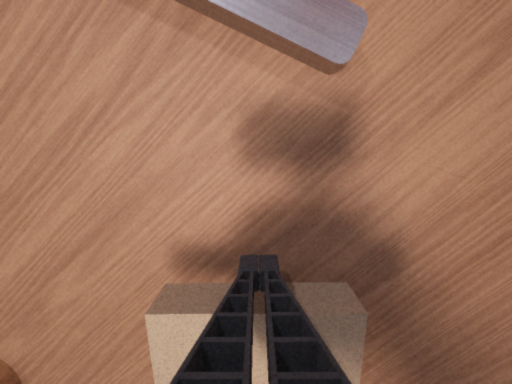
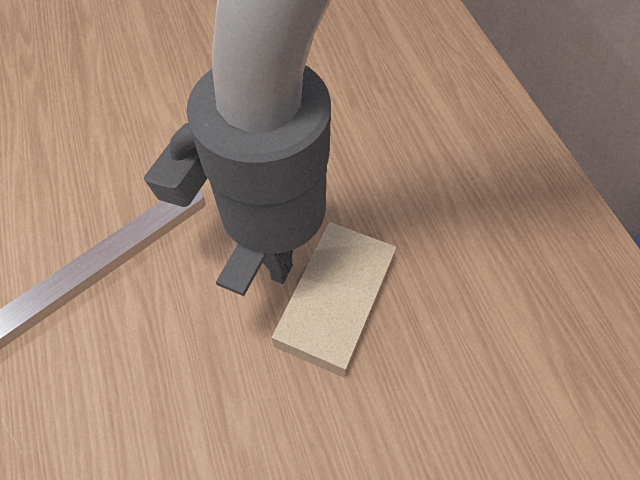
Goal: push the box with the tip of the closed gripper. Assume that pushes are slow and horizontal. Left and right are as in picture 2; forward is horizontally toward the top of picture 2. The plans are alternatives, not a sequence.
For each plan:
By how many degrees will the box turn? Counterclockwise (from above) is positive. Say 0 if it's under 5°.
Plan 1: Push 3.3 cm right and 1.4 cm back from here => 0
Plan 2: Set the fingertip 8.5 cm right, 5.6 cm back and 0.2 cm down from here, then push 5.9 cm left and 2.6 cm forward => -24
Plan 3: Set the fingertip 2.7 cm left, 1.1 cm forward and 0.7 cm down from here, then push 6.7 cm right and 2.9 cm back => 0
